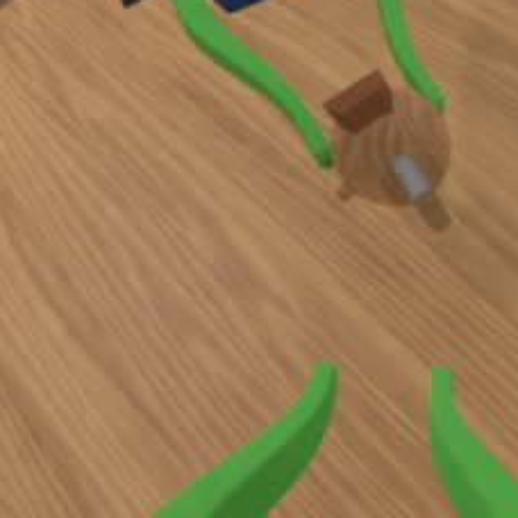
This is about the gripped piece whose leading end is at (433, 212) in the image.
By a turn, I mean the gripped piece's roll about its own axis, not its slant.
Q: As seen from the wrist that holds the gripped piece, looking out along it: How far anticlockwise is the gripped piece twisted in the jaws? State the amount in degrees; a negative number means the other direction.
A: -16
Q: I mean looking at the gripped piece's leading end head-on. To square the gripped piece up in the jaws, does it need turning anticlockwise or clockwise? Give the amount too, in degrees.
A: clockwise, 16 deg
